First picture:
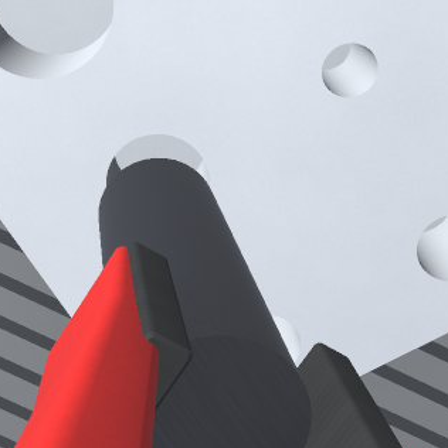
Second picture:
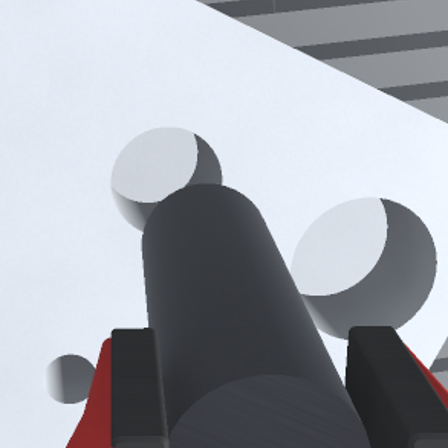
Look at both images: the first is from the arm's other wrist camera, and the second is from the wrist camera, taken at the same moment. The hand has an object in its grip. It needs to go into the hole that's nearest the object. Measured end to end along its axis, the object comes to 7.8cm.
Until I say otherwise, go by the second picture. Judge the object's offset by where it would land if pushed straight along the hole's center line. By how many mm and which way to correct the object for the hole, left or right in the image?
3 mm left
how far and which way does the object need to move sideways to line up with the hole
3 mm left
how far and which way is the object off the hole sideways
3 mm right
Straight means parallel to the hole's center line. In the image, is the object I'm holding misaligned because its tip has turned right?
Yes
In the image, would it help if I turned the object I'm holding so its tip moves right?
No
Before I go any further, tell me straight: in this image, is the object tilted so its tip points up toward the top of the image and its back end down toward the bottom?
Yes
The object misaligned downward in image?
Yes
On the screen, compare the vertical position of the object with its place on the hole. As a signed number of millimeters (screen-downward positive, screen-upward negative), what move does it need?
-5 mm
